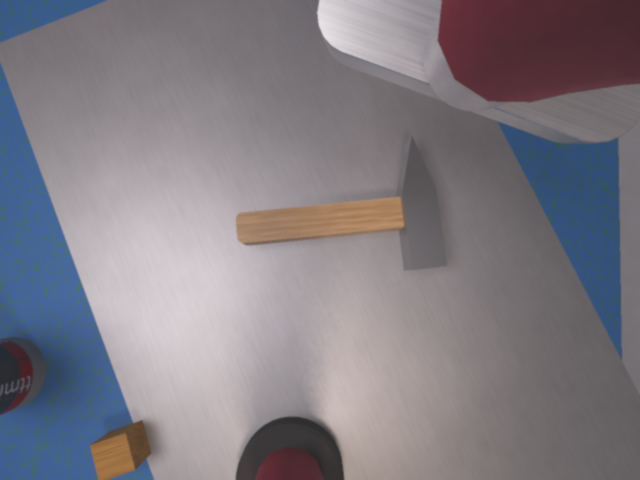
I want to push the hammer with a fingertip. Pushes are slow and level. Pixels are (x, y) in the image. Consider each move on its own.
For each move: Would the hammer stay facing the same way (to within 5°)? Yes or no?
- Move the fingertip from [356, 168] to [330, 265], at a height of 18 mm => No
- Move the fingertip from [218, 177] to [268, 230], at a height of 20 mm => No
